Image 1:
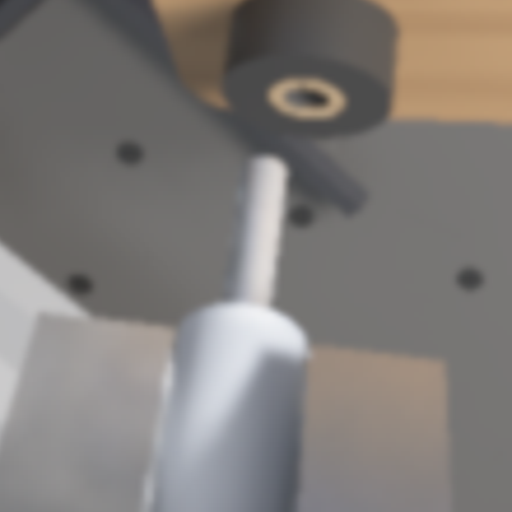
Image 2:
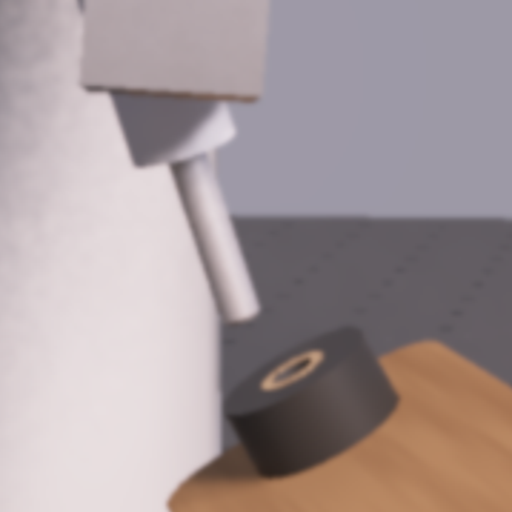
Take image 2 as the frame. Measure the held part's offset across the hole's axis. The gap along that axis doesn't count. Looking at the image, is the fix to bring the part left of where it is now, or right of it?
The fix is to bring it right.
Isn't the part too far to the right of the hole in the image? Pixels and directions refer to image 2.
No
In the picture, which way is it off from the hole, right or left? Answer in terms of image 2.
left
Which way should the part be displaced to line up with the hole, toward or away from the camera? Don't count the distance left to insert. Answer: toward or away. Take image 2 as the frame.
toward
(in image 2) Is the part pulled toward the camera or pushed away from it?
pushed
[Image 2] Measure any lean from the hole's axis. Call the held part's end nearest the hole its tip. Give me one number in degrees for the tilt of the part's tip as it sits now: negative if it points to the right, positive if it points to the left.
+11°
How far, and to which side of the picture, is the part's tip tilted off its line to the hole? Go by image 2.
11° to the left
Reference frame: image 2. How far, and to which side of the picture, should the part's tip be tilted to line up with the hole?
11° to the right
